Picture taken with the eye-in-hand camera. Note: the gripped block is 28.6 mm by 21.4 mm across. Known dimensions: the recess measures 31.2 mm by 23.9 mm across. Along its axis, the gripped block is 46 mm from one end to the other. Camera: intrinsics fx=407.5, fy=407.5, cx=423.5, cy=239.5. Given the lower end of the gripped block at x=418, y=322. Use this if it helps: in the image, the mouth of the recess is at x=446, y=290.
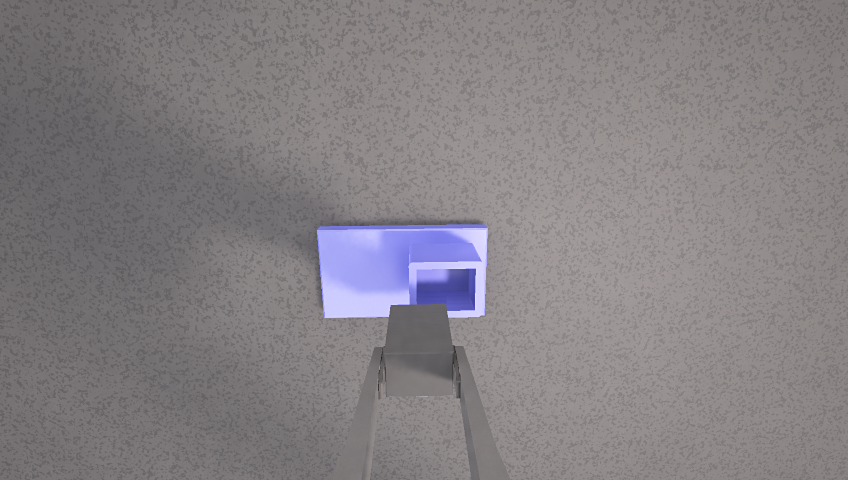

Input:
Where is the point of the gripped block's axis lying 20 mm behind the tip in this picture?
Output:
x=418, y=342
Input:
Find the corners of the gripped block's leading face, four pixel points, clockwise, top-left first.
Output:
x=391, y=305, x=445, y=304, x=444, y=339, x=392, y=340
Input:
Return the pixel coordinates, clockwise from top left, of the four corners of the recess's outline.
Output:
x=416, y=269, x=475, y=268, x=474, y=310, x=416, y=311
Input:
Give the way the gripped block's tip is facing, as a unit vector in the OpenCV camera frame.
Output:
[-0.02, -0.29, 0.96]
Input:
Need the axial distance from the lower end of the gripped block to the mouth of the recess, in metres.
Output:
0.0064
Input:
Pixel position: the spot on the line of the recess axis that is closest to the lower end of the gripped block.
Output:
x=446, y=295
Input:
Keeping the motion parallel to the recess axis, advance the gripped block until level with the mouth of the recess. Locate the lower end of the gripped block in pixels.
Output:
x=418, y=317
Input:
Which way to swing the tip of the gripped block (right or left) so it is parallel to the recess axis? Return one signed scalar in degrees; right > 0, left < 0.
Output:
0
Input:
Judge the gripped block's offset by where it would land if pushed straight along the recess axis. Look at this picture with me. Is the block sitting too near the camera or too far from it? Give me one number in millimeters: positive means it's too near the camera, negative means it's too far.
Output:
-14.0 mm
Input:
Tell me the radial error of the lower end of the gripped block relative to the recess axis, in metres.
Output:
0.0213
